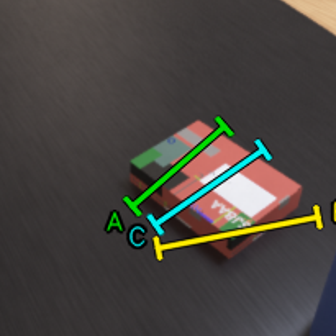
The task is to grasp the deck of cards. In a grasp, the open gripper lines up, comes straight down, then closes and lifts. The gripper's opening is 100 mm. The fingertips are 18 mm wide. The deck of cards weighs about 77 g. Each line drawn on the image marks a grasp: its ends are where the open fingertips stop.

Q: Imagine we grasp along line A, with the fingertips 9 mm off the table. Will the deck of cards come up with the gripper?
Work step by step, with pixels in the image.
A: Open fingertips: [132, 206] and [224, 126]
Way in: clear.
The fingers overlap it by 9 mm from their tips.
Width at the pads: 65 mm
Once gripped, the pads press on it about 5° from head-on.
Weight: about 77 g
Center of mass: [212, 183], 27 mm horizontally from the middle of where it's gripped
The pads can hold that.
Answer: Yes
